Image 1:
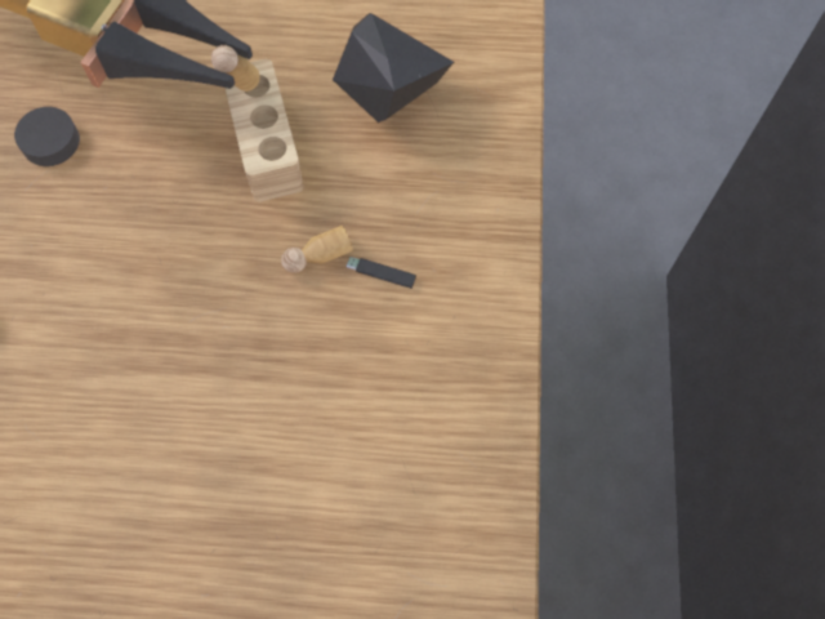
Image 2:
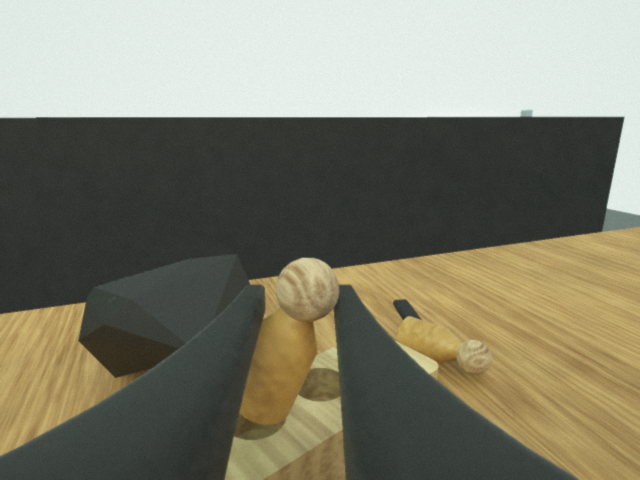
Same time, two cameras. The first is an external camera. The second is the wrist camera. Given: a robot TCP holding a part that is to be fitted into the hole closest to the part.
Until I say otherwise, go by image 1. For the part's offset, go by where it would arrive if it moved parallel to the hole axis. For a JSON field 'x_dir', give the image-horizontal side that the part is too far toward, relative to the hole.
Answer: left
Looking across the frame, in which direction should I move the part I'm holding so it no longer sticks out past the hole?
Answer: To the right.
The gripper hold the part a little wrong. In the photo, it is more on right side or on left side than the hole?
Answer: Left side
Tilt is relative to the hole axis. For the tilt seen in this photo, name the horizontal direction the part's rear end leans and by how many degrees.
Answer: Left, 16.5°
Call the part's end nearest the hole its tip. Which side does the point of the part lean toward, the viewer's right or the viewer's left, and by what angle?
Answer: The viewer's right, 16.5°
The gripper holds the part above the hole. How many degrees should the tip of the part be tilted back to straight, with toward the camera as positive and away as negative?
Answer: +14.4°
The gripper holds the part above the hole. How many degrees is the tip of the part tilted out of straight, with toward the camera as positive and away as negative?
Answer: -14.4°
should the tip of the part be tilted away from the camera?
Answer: no
